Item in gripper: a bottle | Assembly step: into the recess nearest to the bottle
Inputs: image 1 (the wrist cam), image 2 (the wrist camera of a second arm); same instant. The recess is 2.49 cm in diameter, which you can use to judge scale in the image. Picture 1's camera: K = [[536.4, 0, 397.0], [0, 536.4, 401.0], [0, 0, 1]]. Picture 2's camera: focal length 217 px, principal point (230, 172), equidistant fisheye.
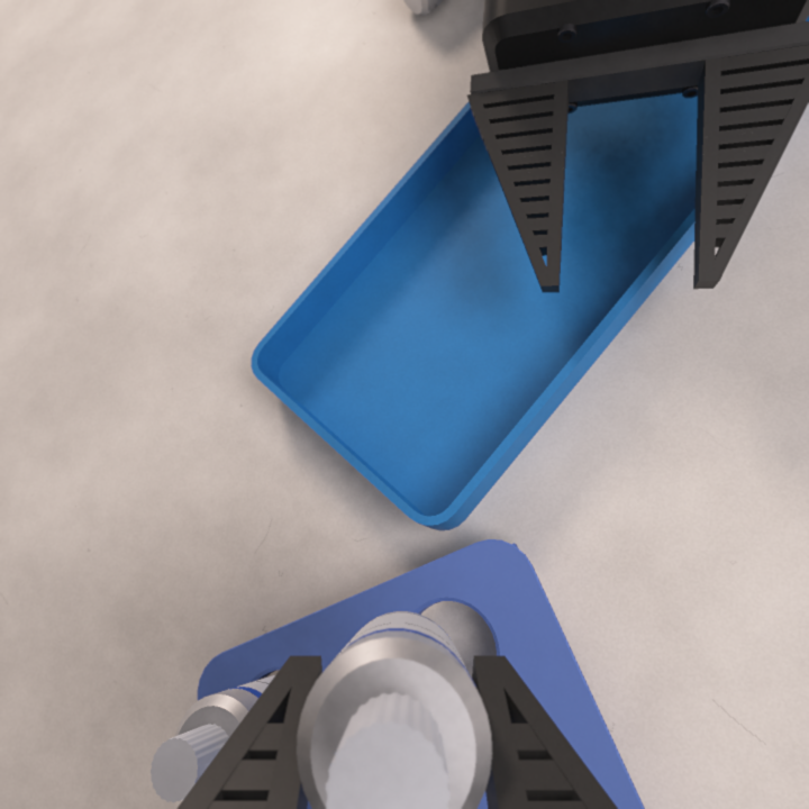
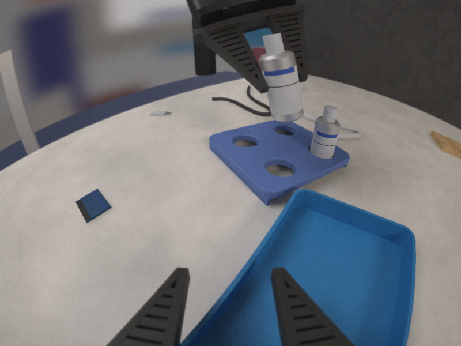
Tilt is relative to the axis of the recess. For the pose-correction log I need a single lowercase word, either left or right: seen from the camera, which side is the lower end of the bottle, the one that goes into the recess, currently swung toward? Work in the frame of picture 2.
right
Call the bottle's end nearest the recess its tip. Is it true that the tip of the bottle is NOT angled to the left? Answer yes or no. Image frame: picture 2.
yes
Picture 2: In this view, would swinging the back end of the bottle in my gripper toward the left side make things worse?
Yes
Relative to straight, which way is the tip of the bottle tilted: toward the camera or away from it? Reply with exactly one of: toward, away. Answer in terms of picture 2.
away
